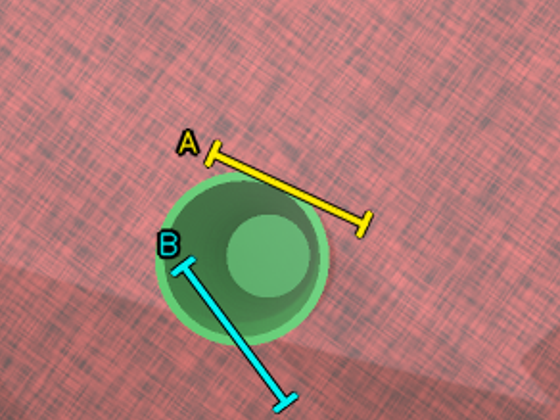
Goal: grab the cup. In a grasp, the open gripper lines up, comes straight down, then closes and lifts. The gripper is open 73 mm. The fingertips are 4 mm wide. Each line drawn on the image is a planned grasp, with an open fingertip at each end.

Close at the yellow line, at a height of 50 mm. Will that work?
No.
